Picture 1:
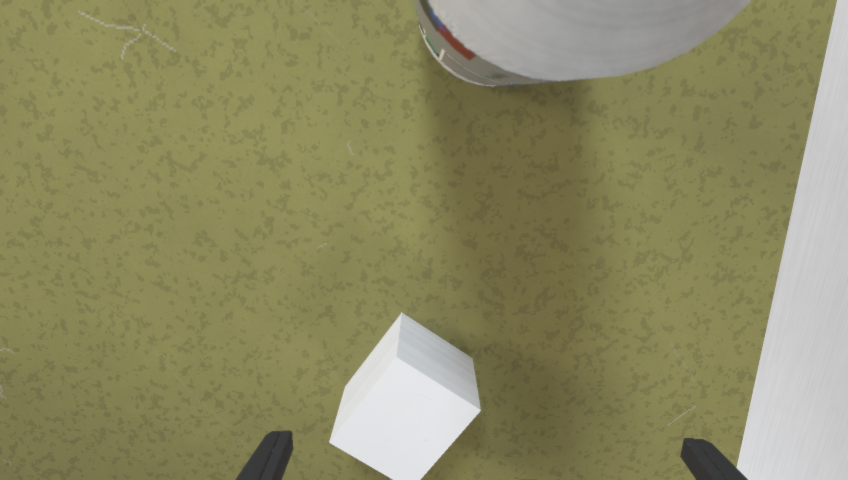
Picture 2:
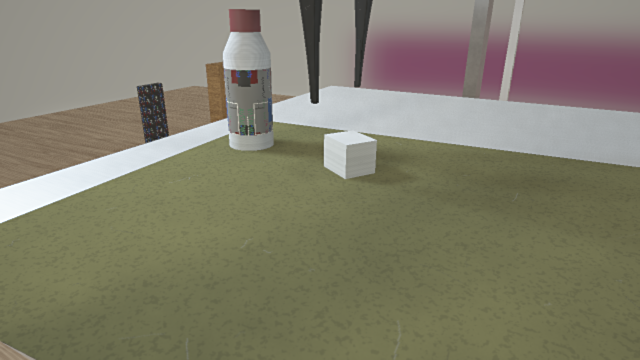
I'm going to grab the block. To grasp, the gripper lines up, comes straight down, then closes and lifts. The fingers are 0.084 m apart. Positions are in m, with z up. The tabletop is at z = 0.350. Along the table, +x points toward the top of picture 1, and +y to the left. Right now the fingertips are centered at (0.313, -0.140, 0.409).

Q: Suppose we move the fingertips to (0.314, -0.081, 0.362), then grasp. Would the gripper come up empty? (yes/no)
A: yes
